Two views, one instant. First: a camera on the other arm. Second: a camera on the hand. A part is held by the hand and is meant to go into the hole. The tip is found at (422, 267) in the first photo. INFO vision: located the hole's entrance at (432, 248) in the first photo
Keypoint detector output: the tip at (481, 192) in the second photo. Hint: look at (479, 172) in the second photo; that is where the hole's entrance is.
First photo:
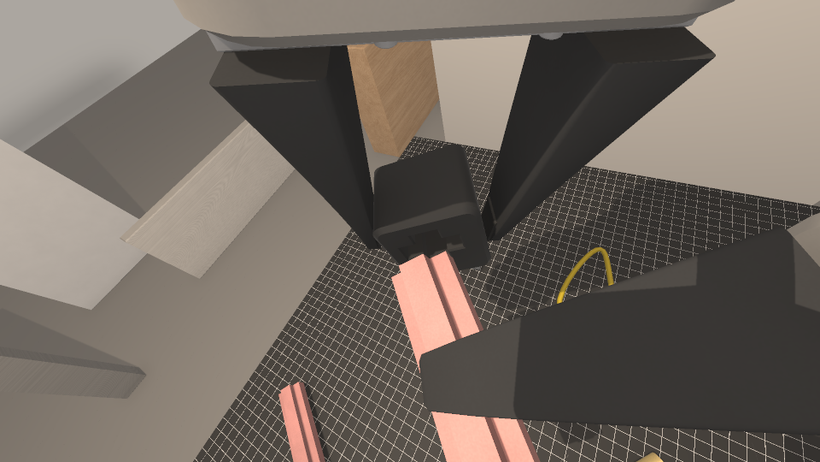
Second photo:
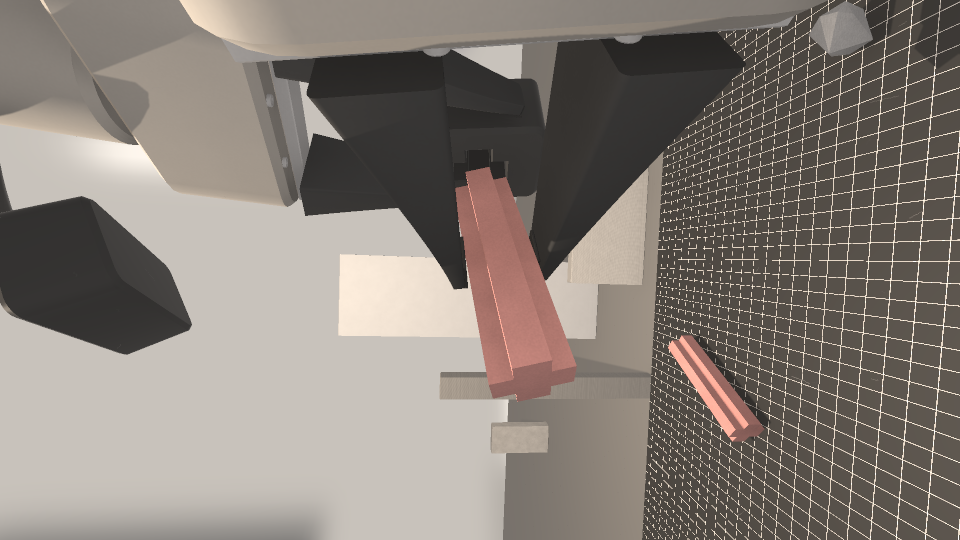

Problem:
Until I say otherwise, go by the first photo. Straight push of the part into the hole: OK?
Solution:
No. Tilt the part's rear end 14° left and 5° towards the camera, pivoting on its tip. Turn it 6° clockwise, as seen from its rear end. Shift the part 6 mm right and 2 mm towards the camera. Then guide it straight in.

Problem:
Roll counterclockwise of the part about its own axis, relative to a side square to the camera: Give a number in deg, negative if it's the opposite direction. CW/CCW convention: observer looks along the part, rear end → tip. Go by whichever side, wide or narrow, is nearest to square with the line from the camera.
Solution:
+15

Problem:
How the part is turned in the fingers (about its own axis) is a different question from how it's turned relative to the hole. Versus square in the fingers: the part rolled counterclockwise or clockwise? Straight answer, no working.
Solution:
counterclockwise
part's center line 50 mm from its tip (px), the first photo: (463, 378)
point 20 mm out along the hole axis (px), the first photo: (436, 286)
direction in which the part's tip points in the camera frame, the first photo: [-0.30, -0.83, 0.48]
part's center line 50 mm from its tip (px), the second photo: (499, 257)
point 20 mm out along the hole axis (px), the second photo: (480, 200)
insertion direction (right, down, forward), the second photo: [-0.03, -0.88, 0.48]
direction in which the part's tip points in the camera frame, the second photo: [-0.16, -0.74, 0.66]
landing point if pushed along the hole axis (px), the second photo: (480, 179)
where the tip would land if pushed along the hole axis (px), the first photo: (421, 251)
